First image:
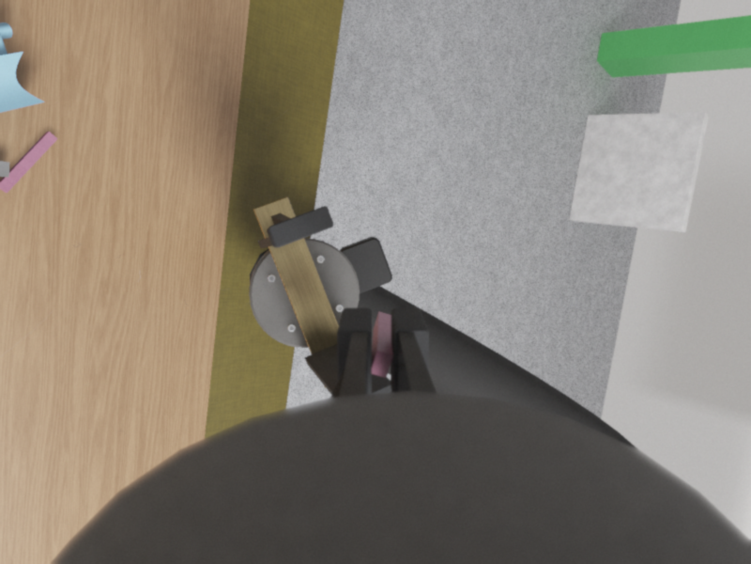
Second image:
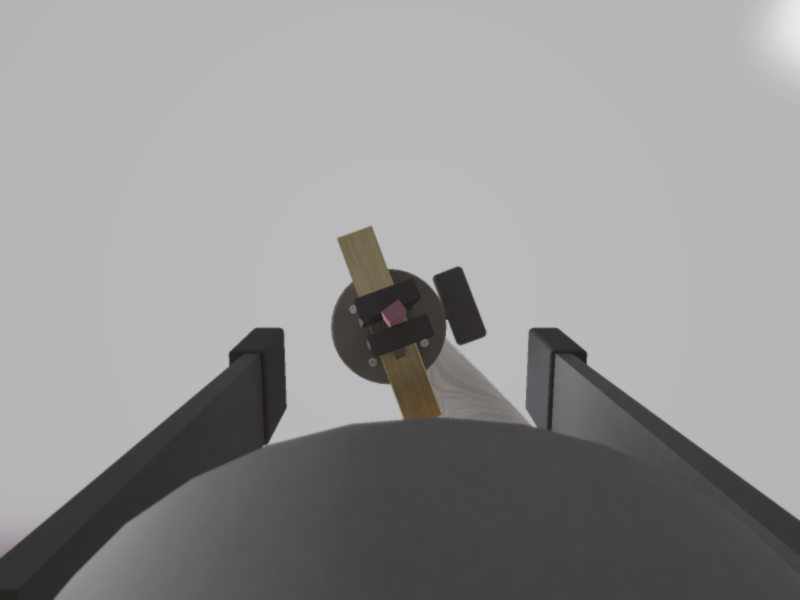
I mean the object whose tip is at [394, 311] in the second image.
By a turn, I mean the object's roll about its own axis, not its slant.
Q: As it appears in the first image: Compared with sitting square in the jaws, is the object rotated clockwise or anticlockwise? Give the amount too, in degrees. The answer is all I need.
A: Clockwise, 16°
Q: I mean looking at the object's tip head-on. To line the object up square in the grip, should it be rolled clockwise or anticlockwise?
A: Clockwise
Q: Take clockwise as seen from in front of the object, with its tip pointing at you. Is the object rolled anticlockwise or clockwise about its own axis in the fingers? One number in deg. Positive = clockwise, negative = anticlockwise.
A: -16
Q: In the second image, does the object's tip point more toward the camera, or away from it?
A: Toward
